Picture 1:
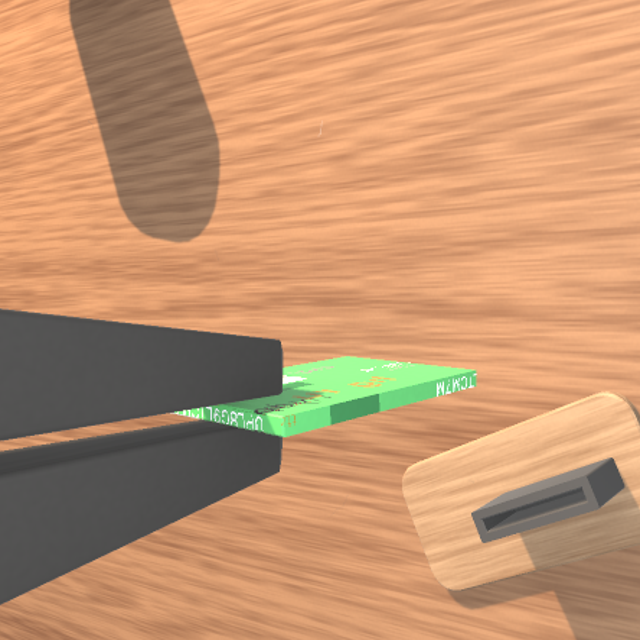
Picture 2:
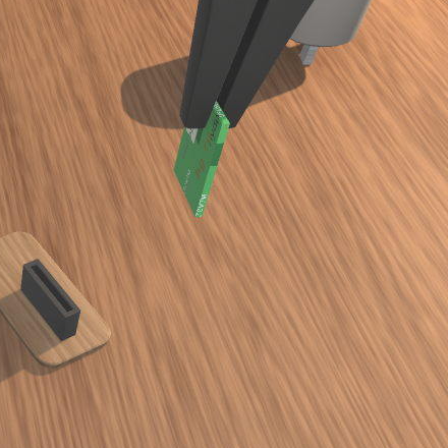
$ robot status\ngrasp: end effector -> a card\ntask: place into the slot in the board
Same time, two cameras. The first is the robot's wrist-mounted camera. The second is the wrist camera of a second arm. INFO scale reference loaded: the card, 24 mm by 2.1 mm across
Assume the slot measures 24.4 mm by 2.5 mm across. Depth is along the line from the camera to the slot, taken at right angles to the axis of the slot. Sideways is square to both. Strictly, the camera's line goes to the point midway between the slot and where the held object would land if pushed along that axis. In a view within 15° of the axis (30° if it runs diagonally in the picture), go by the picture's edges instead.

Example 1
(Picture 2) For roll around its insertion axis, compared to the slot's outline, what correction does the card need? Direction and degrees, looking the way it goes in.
Counterclockwise 24°
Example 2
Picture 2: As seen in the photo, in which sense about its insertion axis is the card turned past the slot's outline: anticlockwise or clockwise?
clockwise
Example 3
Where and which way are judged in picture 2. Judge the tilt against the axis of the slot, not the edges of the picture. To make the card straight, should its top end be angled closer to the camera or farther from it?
It should be angled closer to the camera.
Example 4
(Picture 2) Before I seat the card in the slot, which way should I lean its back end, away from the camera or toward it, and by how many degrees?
Toward the camera, by 6 degrees.
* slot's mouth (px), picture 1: (532, 511)
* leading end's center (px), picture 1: (408, 369)
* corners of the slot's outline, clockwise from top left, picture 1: (481, 520), (581, 488), (586, 501), (486, 531)
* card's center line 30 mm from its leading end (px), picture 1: (226, 409)
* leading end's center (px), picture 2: (187, 193)
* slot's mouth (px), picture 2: (51, 287)
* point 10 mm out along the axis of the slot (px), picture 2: (54, 268)
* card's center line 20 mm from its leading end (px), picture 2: (202, 137)
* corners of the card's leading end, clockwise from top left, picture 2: (173, 170), (179, 170), (201, 217), (194, 217)
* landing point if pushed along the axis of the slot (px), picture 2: (154, 293)
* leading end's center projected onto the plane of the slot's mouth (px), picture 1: (555, 329)
